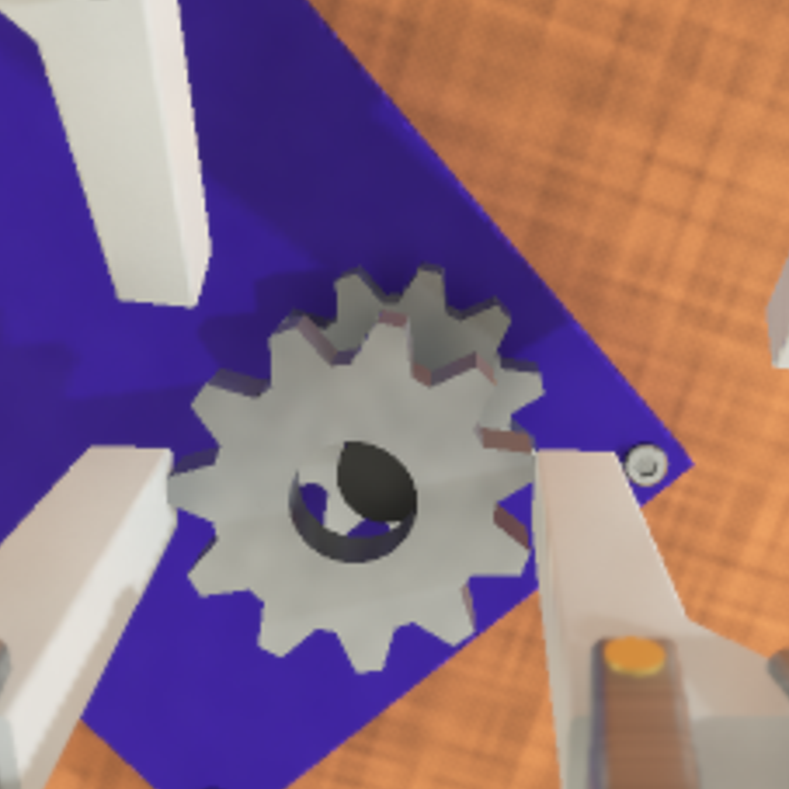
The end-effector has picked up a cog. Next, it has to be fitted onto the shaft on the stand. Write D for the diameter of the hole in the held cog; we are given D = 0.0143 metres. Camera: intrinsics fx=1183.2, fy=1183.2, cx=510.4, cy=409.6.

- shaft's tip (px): x=386, y=476
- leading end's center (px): x=359, y=480
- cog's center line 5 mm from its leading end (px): x=355, y=494
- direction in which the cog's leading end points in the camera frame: [-0.04, -0.25, 0.97]
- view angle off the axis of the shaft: 18°
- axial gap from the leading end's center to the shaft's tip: 0.2 mm
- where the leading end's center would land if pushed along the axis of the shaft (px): x=359, y=480

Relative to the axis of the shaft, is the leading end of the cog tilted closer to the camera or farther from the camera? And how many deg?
0°

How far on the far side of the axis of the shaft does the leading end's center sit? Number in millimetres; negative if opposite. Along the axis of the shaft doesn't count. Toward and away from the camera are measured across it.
1.2

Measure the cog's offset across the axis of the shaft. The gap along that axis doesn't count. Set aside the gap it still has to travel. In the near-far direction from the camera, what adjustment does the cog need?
Move it nearer the camera.
